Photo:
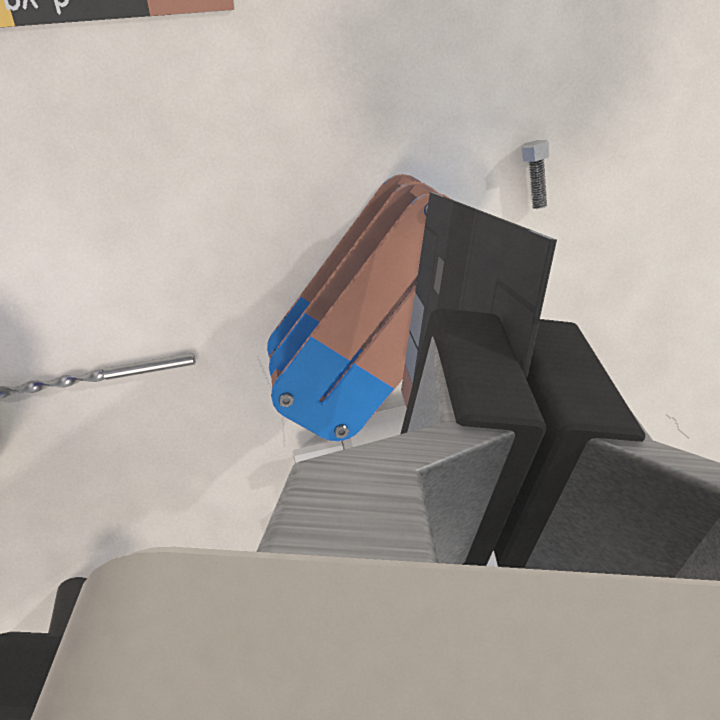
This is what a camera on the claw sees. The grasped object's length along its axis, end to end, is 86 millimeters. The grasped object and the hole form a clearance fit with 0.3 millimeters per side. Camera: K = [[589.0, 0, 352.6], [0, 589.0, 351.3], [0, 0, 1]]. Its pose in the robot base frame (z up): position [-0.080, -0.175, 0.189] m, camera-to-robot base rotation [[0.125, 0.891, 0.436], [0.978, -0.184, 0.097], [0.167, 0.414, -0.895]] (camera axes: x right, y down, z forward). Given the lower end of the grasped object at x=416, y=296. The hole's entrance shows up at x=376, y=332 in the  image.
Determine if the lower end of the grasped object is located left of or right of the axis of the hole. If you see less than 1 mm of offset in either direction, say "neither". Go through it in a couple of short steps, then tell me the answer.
Leading end at x=416, y=296, hole at x=376, y=332
Gap along the axis ≈ 9.2 mm
Pushed straight in, it lands at x=407, y=285
Its miss has a component of 29.8 px right
Scale that way ≈ 3.44 px/mm
Offset = 29.8 / 3.44 = 8.7 mm
Answer: right
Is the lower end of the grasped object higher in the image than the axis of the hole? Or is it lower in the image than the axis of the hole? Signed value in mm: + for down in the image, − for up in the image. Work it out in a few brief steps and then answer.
Leading end at x=416, y=296, hole at x=376, y=332
Gap along the axis ≈ 9.2 mm
Pushed straight in, it lands at x=407, y=285
Its miss has a component of 45.3 px up in the image
Scale that way ≈ 3.3 px/mm
Offset = 45.3 / 3.3 = 13.7 mm
Answer: -13.7
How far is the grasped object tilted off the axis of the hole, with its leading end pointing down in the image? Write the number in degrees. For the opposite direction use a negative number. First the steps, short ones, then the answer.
Leading end at x=416, y=296
20 mm back along its center line: x=427, y=315
If it were straight, that would be at x=438, y=324
The difference has a component of 8.5 px up in the image
At about 3.96 px/mm, that's 8.5 / 3.96 = 2.1 mm
Its tail end leans asin(2.1 / 20) = 6° that way, so its leading end points down in the image
Answer: 6
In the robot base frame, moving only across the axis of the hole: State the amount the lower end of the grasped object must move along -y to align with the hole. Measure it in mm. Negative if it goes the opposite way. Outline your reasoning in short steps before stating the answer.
Move right ≈ -8.7 mm, along [0.13, 0.99, 0.00]
Move down in the image ≈ 13.7 mm, along [0.99, -0.13, 0.00]
y: -8.7 × 0.99 + 13.7 × -0.13 = -10.4 mm
Answer: 10.4
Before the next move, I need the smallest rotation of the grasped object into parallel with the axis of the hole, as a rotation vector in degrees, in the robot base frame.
[-7, 7, 0]
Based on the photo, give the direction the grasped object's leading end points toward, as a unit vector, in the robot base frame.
[0.12, 0.11, -0.99]
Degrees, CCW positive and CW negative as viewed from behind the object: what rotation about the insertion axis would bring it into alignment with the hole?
-31°
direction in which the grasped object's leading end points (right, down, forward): [-0.04, -0.32, 0.95]
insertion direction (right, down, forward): [-0.17, -0.41, 0.89]
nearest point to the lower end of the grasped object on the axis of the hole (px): x=383, y=345
